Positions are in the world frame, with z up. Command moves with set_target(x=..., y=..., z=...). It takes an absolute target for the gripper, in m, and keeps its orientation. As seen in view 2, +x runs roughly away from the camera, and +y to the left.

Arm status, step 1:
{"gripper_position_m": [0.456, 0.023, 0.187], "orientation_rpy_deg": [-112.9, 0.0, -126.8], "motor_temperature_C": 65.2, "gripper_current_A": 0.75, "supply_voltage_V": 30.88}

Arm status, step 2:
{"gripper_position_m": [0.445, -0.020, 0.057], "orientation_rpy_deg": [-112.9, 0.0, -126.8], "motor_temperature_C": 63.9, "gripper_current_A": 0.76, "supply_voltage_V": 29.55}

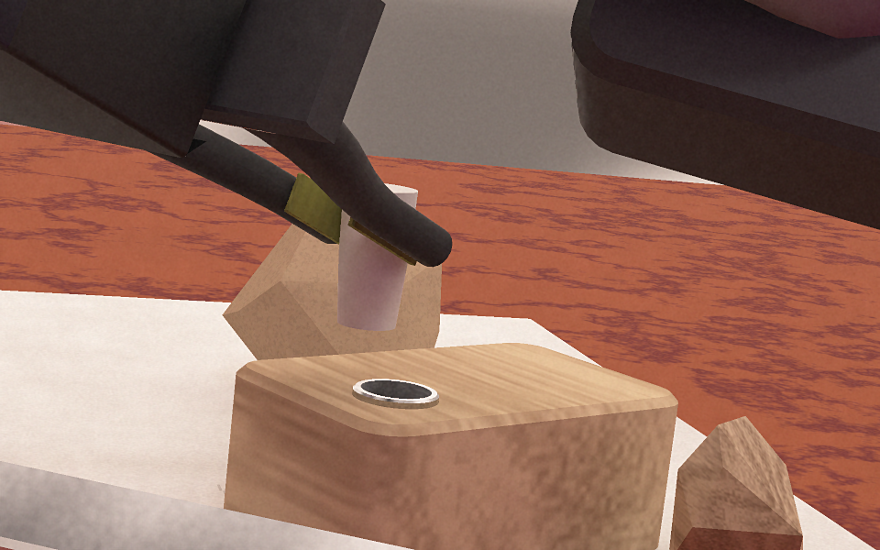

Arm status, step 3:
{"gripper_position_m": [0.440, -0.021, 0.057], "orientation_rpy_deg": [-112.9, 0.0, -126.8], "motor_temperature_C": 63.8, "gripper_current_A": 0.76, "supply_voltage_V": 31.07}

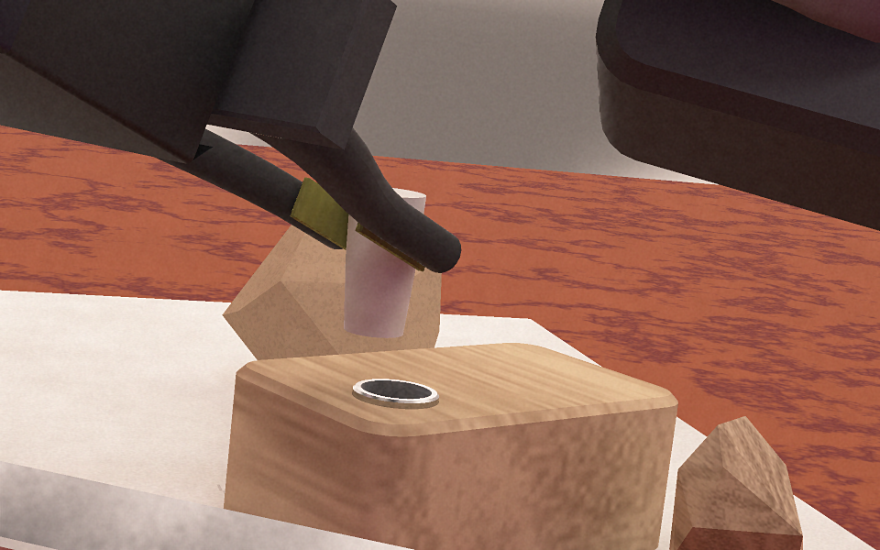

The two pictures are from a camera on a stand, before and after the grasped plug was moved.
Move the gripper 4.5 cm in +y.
set_target(x=0.440, y=0.024, z=0.057)
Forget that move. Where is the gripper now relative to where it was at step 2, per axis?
[-0.005, -0.001, 0.000]
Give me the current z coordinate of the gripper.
0.057
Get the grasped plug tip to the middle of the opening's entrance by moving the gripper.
set_target(x=0.440, y=-0.026, z=0.047)
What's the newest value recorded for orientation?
[-112.9, 0.0, -126.8]
